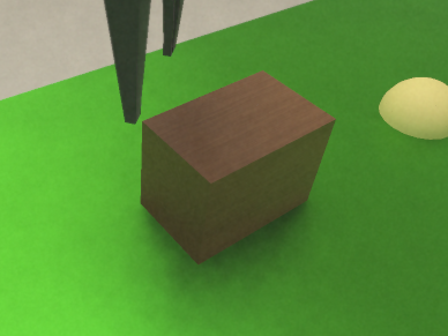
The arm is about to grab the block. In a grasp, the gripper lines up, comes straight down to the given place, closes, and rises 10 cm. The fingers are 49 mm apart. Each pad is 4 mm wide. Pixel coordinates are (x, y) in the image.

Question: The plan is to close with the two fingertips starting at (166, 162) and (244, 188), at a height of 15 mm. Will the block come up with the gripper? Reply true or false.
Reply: false
